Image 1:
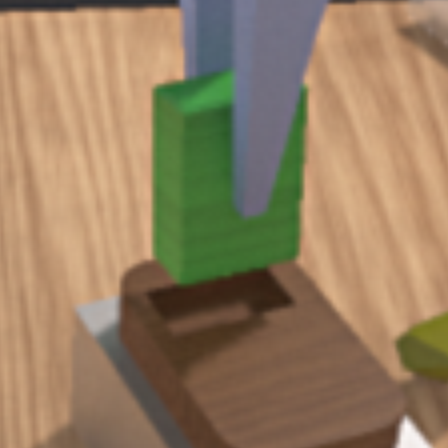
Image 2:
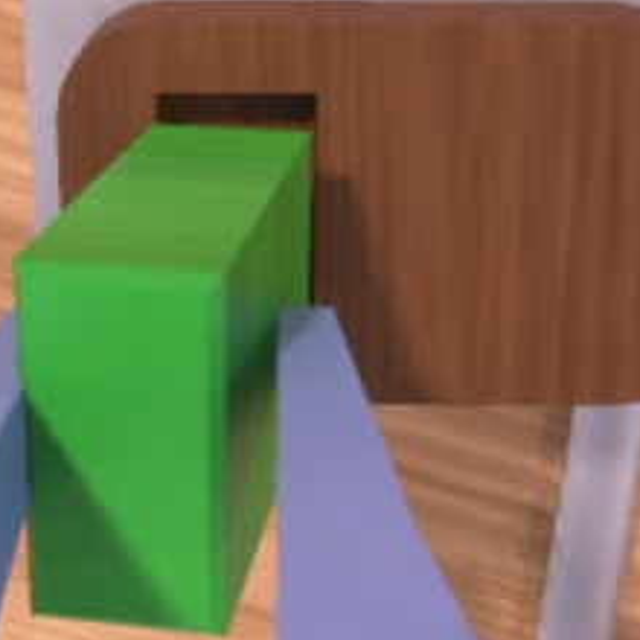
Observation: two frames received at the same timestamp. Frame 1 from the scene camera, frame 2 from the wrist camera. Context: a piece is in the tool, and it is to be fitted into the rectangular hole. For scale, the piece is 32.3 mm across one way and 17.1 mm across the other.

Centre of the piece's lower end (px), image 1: (224, 260)
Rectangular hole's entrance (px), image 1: (220, 298)
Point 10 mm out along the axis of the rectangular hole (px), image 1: (223, 266)
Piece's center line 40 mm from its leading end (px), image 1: (229, 111)
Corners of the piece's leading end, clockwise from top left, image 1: (157, 260), (265, 235), (293, 260), (183, 286)
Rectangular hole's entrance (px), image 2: (236, 232)
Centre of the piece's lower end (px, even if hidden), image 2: (234, 266)
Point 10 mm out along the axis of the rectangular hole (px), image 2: (234, 261)
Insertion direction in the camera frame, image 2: [0.01, -0.32, 0.95]
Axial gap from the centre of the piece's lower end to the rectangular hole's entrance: 12.0 mm
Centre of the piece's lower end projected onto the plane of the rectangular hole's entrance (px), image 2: (237, 230)
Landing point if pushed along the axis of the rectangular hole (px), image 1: (221, 298)
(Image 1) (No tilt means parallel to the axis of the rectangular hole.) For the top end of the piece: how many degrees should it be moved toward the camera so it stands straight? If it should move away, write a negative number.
+9°
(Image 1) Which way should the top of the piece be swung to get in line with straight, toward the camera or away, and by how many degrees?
Toward the camera, 9°
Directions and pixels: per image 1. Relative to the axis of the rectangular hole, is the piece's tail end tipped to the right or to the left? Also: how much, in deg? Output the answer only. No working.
Left, 4 degrees
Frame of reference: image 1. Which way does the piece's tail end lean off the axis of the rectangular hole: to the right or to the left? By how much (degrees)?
Left, 4 degrees
